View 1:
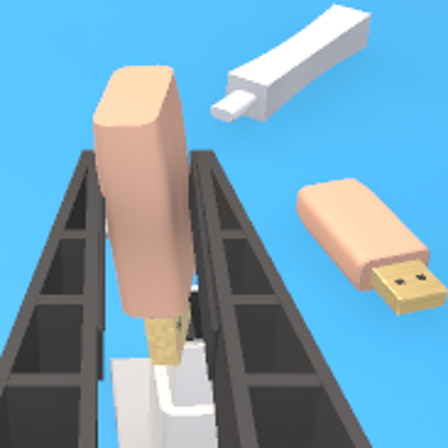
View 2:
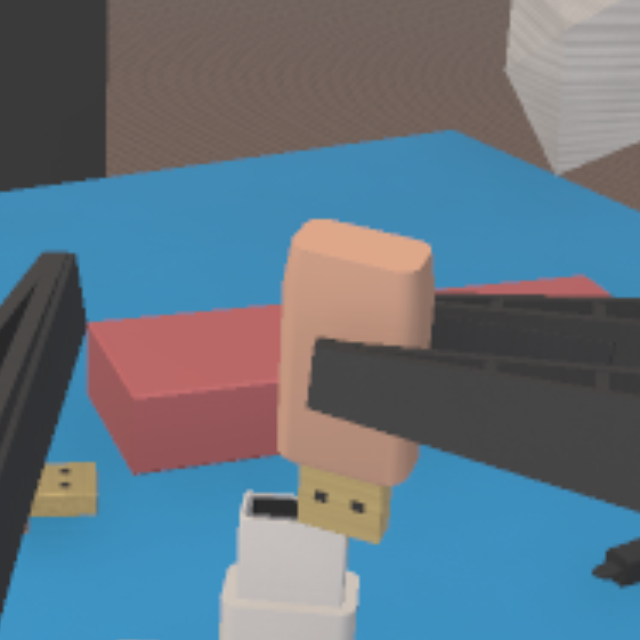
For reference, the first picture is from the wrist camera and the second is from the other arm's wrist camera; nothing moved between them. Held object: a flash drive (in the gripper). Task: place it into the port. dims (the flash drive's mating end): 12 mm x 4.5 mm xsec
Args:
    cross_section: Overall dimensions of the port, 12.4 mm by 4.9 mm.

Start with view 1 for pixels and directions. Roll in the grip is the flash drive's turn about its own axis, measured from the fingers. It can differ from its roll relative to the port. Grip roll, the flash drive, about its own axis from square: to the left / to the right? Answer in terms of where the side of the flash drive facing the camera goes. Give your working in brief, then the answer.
Across its tip, its midline runs from [157, 339] to [185, 340]
Square in the fingers, that would run from [157, 341] to [185, 338]
So it's rolled about 13° to the left
=> Left
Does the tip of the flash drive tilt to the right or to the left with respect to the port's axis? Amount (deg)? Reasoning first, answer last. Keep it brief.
Tip at [171, 340]
30 mm back along its center line: [147, 182]
If it were straight, that would be at [179, 179]
The difference has a component of 31.7 px to the left
At about 7.07 px/mm, that's 31.7 / 7.07 = 4.5 mm
Its top leans asin(4.5 / 30) = 9° that way, so its tip points to the right
=> Right, 9°
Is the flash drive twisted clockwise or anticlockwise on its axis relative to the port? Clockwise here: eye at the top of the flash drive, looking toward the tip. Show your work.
Across its tip, its midline runs from [157, 339] to [185, 340]
Matched to the port, that would run from [157, 342] to [185, 337]
So it's rolled about 17° clockwise
=> Clockwise
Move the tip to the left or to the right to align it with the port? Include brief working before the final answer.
Tip at [171, 340], port at [193, 315]
Gap along the axis ≈ 0.8 mm
Pushed straight in, it lands at [171, 343]
Its miss has a component of 20.4 px to the left
Scale that way ≈ 6.24 px/mm
Offset = 20.4 / 6.24 = 3.3 mm
=> Right
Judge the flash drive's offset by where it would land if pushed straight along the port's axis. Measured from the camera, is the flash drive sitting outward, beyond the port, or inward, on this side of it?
Inward
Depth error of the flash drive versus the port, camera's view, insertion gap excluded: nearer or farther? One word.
nearer
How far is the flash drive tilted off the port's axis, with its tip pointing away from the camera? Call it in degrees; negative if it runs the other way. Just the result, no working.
1
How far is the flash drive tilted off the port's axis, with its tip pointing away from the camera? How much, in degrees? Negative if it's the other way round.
1
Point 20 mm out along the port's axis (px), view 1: [199, 214]
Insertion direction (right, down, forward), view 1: [0.00, 0.84, 0.54]
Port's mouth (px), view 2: [296, 509]
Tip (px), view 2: [342, 524]
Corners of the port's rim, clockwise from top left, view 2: [254, 497], [341, 504], [339, 522], [250, 514]
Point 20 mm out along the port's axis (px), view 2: [304, 381]
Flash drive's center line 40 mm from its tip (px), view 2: [359, 275]
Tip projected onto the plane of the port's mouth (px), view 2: [342, 529]
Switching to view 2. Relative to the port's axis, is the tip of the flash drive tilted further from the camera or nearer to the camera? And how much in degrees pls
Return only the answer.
Further, 9°
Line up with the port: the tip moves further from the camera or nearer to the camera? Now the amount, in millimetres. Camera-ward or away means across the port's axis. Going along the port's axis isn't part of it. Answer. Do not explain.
Further, 4.7 mm
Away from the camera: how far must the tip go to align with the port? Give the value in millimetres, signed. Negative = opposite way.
4.7
